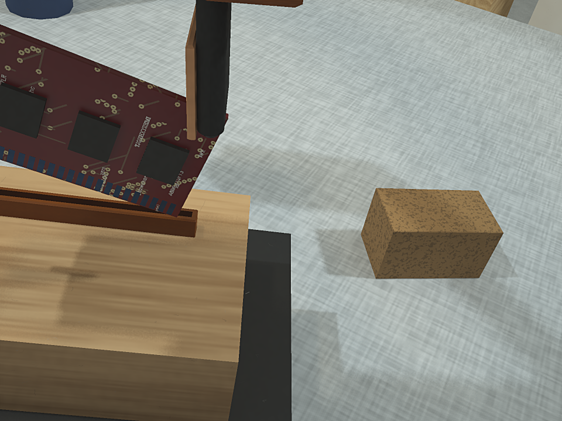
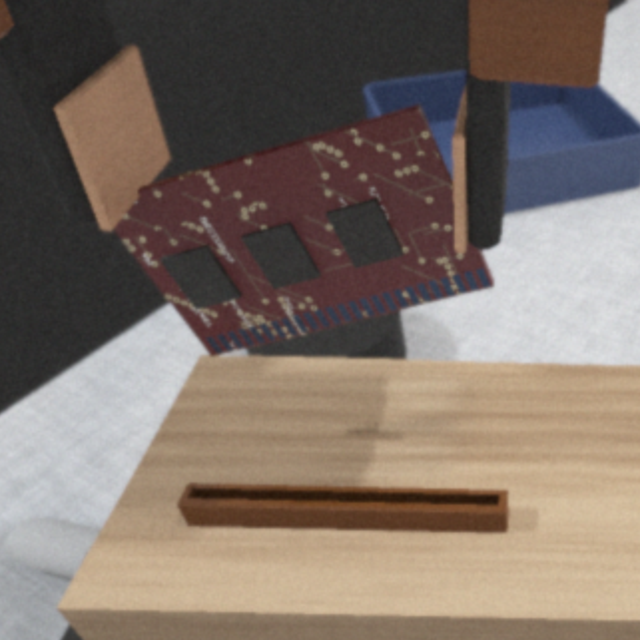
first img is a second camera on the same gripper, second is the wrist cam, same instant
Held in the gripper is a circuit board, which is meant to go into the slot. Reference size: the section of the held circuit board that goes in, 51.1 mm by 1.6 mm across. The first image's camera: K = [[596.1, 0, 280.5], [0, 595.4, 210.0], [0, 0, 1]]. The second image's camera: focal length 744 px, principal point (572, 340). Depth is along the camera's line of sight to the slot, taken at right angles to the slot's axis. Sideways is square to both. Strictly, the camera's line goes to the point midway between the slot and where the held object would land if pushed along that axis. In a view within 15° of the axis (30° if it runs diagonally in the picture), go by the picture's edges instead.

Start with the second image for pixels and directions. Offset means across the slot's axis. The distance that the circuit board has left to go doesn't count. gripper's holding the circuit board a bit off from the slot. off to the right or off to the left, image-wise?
to the right

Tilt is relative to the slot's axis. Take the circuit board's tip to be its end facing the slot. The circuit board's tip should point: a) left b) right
a

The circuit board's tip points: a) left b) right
b

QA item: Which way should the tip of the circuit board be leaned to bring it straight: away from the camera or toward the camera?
The tip should be leaned 10° away from the camera.

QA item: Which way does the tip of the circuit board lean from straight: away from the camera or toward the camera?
The tip leans 10° toward the camera.

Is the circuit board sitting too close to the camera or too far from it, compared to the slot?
Too far

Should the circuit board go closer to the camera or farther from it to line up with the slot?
Closer
